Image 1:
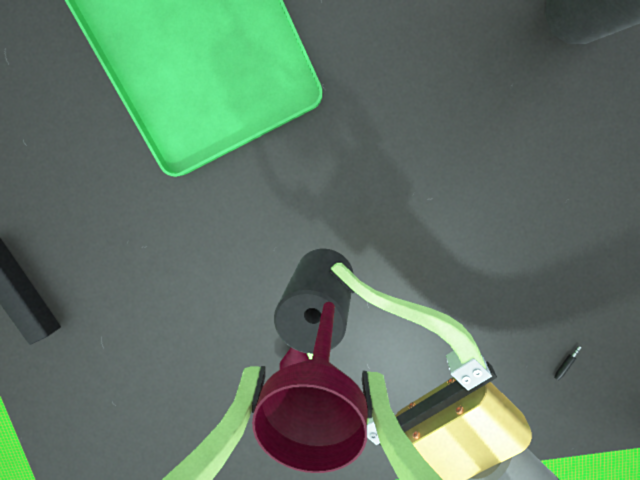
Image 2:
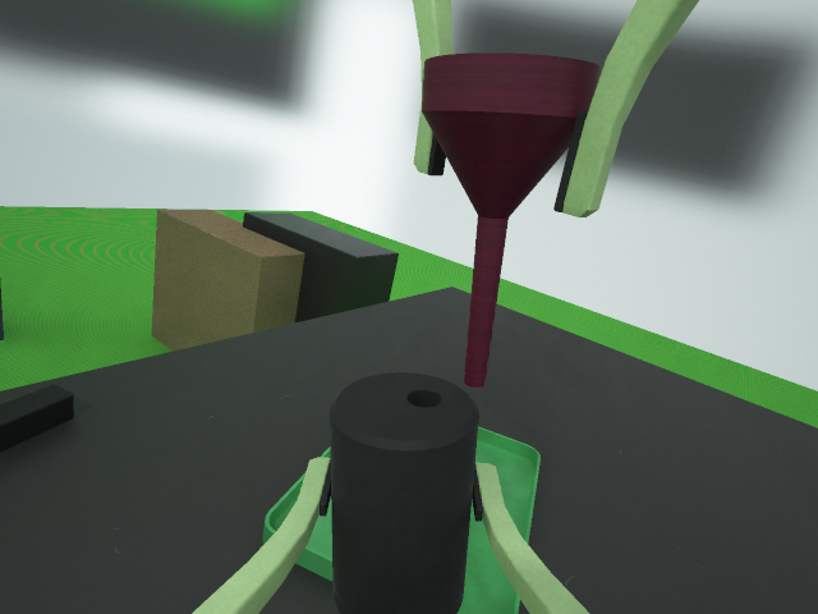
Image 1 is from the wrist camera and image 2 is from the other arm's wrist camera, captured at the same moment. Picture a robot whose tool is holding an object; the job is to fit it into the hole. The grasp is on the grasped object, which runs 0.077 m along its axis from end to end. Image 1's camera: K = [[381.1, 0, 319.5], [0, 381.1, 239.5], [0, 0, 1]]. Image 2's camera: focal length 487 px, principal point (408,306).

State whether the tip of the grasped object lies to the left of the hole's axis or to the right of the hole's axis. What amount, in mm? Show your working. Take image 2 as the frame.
Tip at (474,382), hole at (424,398)
Gap along the axis ≈ 5.4 mm
Pushed straight in, it lands at (472,399)
Its miss has a component of 48.4 px to the right
Scale that way ≈ 3.67 px/mm
Offset = 48.4 / 3.67 = 13.2 mm
=> 13.2 mm right

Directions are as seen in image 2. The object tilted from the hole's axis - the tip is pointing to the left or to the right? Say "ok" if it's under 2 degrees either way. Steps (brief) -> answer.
Tip at (474,382)
50 mm back along its center line: (495,194)
If it were straight, that would be at (489,193)
The difference has a component of 5.4 px to the right
At about 4.25 px/mm, that's 5.4 / 4.25 = 1.3 mm
Its back end leans asin(1.3 / 50) = 1° that way, so its tip points to the left
=> ok

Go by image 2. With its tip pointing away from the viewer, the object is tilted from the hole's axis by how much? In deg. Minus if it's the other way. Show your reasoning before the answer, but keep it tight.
If it were straight, the object would be seen about 64° from end-on
It's seen about 62° from end-on
Its back end leans 64 - 62 = 2° toward the viewer, so its tip points away from the viewer
=> 2
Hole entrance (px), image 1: (312,315)
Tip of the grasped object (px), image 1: (329,306)
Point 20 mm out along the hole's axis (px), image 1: (306,337)
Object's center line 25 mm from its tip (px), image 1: (324,335)
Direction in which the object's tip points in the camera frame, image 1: [0.11, -0.35, 0.93]
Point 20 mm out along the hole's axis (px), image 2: (427,329)
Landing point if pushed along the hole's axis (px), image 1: (330,301)

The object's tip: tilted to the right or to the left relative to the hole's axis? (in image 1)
Left

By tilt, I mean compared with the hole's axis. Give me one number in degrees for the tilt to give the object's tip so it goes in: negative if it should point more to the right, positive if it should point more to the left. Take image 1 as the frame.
-3°
